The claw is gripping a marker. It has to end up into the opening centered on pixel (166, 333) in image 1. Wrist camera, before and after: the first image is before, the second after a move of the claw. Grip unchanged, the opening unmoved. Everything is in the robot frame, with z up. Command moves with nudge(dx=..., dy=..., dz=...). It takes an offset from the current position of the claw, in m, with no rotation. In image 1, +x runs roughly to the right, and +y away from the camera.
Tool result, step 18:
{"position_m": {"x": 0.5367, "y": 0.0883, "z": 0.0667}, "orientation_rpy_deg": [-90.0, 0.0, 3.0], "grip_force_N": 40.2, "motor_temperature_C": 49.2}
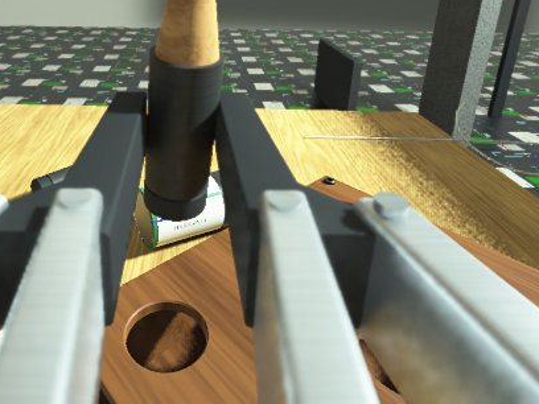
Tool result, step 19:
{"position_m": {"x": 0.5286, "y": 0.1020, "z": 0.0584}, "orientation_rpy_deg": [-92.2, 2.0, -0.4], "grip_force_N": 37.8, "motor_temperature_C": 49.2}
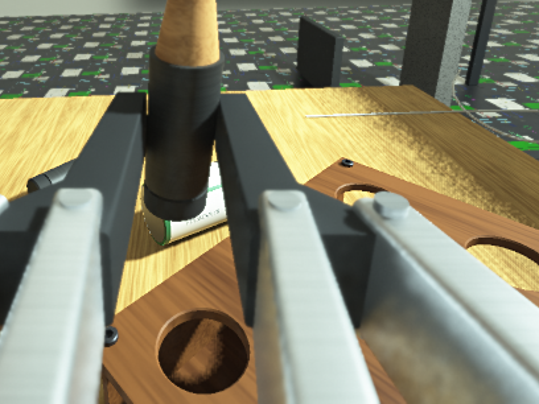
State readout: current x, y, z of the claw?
{"x": 0.5286, "y": 0.1020, "z": 0.0584}
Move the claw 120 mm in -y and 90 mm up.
nudge(dx=0.0000, dy=-0.1200, dz=0.0900)
